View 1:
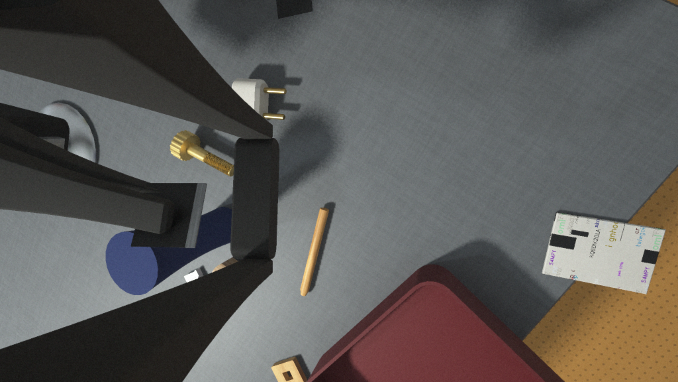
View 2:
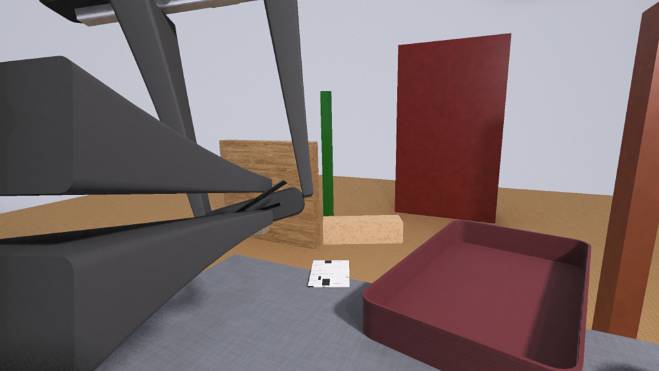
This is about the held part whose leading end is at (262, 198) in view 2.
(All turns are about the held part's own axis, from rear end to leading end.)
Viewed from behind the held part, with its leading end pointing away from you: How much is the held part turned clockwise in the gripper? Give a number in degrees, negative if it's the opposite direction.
-32
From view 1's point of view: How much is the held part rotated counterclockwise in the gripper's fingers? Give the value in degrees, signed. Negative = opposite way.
-32
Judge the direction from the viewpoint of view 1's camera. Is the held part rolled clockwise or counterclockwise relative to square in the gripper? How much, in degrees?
clockwise, 32°
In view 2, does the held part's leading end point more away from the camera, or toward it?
away
